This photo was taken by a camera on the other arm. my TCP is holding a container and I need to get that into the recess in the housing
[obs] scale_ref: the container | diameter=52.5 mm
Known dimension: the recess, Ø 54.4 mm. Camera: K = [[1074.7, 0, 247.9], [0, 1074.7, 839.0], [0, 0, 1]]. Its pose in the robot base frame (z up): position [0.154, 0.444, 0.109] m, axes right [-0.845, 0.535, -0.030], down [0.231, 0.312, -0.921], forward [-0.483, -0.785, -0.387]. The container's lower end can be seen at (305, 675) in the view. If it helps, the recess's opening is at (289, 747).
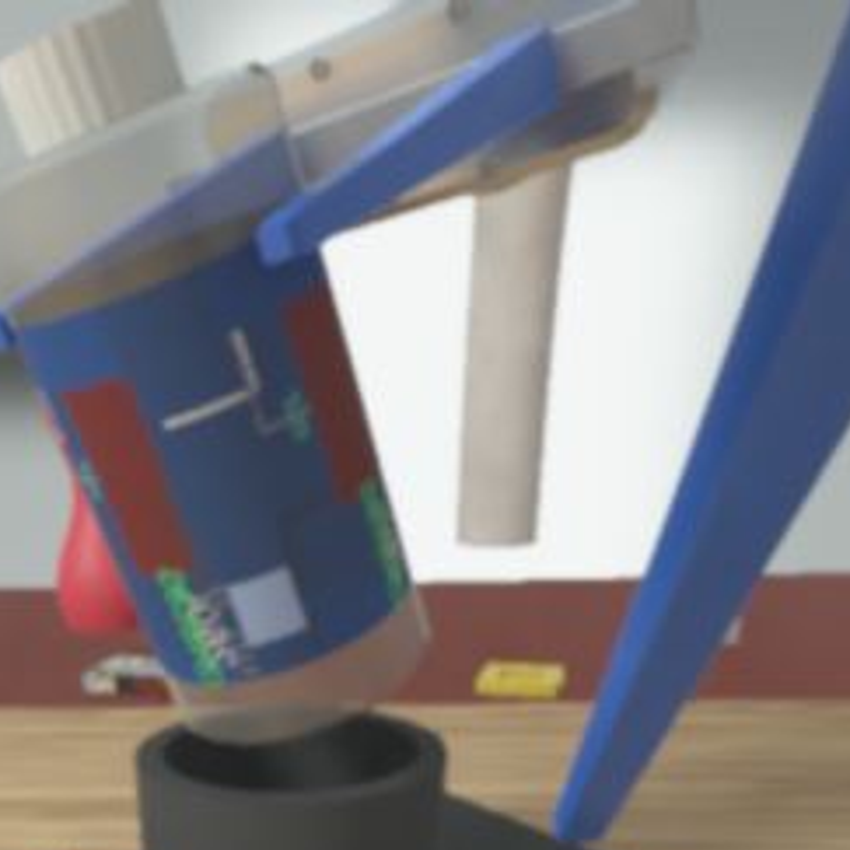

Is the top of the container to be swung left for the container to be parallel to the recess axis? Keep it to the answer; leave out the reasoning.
No

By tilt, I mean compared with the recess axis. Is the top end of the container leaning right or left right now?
Left

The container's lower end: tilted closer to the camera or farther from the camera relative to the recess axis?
Farther

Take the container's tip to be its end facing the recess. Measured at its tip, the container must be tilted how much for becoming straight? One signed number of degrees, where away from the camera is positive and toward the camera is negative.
-13°

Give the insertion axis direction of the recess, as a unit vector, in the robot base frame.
[0.00, 0.00, -1.00]

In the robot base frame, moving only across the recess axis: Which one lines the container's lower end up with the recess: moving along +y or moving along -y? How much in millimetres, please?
2.8 mm -y

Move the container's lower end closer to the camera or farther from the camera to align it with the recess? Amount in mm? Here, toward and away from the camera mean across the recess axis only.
Hard to tell from this view: somewhere between 4.0 mm closer and 7.0 mm farther. I'd look again from closer, or from another side.

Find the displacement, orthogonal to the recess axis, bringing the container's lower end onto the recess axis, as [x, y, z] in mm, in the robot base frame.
[2.2, -2.8, 0.0]

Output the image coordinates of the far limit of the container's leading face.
(296, 627)

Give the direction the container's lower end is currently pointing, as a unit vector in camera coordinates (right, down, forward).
[0.33, 0.77, 0.55]

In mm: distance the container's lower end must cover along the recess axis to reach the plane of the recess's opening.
15.7 mm

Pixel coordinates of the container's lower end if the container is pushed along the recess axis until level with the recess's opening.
(305, 749)

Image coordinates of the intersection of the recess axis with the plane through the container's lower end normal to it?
(288, 674)

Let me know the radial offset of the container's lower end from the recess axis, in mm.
3.5
